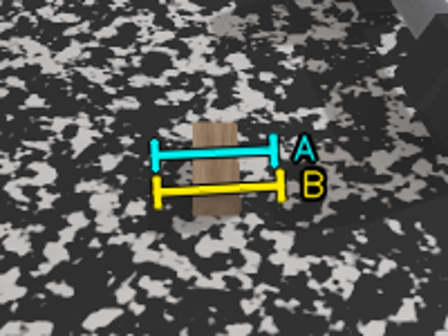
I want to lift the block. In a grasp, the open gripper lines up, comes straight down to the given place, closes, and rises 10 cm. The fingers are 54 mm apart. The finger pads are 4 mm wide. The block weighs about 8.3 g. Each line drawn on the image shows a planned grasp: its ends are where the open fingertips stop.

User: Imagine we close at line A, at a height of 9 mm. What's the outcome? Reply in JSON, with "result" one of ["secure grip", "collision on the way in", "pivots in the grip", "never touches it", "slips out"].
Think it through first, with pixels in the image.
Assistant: Open fingertips: (155, 155) and (273, 150)
Way in: clear.
The fingers overlap it by 6 mm from their tips.
Width at the pads: 20 mm
Once gripped, the pads press on it head-on.
Weight: about 8.3 g
Center of mass: (215, 167), 9 mm horizontally from the middle of where it's gripped
The pads can hold that.
Answer: {"result": "secure grip"}
